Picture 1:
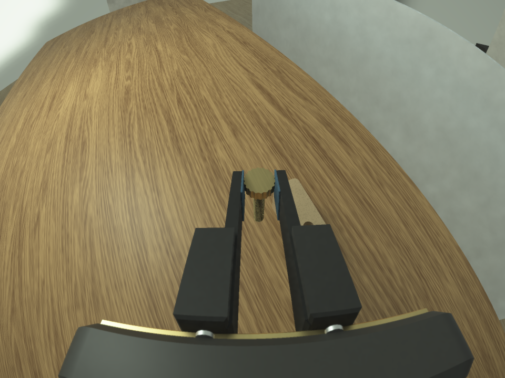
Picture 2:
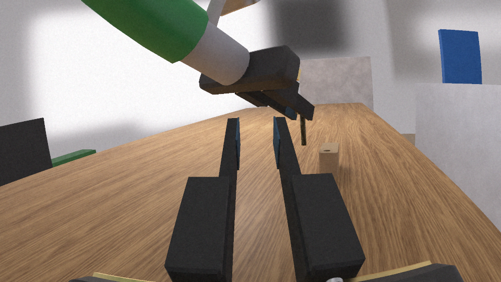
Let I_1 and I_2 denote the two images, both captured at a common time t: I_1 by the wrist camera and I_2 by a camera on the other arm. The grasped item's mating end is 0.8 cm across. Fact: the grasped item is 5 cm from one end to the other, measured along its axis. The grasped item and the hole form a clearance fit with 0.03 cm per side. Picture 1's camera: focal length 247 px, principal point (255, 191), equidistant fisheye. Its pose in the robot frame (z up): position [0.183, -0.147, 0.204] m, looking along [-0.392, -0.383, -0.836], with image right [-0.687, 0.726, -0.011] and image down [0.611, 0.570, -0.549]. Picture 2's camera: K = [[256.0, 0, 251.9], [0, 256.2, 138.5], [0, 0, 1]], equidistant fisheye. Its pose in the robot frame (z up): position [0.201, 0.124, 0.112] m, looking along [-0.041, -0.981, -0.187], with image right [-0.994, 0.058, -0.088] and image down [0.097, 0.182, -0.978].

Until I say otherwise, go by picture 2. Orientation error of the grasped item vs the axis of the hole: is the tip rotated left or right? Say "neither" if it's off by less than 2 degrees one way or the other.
neither

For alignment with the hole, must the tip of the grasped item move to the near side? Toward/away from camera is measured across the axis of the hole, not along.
yes

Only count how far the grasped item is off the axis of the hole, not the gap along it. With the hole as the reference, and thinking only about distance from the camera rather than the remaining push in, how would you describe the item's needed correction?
Closer to the camera

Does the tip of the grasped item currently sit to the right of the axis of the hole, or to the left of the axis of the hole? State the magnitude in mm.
30 mm left

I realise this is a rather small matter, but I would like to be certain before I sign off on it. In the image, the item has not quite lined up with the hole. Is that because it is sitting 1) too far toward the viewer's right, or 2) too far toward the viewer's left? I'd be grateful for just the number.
2
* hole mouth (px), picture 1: (308, 226)
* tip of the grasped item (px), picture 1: (258, 217)
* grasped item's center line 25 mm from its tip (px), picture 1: (259, 201)
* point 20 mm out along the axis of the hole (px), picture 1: (313, 214)
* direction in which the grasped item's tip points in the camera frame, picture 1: [0.00, 0.54, 0.84]
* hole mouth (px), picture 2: (327, 150)
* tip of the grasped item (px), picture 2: (303, 145)
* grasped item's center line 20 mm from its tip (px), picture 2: (303, 130)
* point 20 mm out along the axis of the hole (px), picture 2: (326, 134)
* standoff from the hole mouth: 2 mm
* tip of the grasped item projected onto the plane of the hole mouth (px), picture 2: (303, 146)
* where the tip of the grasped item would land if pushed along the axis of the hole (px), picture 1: (258, 219)
